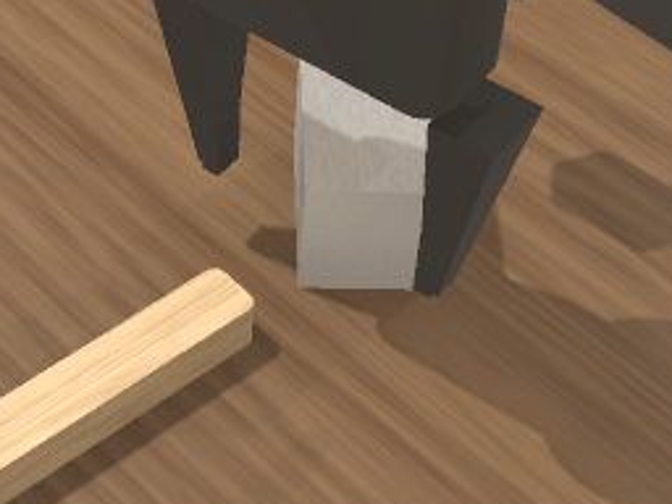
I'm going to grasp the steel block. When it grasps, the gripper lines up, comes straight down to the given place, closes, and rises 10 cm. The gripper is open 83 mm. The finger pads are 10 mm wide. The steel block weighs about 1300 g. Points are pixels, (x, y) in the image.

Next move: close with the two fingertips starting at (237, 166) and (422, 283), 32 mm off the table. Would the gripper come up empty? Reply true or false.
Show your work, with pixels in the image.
Way in: clear.
The fingers overlap it by 18 mm from their tips.
They meet a corner or a slope.
That's too steep for friction to hold.
Answer: true
